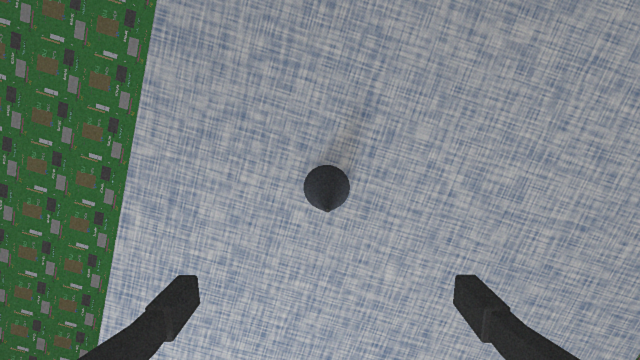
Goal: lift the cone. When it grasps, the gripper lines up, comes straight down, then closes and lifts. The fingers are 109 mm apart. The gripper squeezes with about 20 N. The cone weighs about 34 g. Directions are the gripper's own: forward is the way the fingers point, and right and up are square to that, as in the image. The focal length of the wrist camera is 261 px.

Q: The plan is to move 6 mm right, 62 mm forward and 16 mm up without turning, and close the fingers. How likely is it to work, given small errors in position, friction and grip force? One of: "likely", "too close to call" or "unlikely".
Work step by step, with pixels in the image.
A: Open fingertips: (250, 211) and (418, 210)
Their height above the table: 75 mm
Way in: clear.
Between the pads: nothing. They close 3 mm short of it.
Answer: unlikely
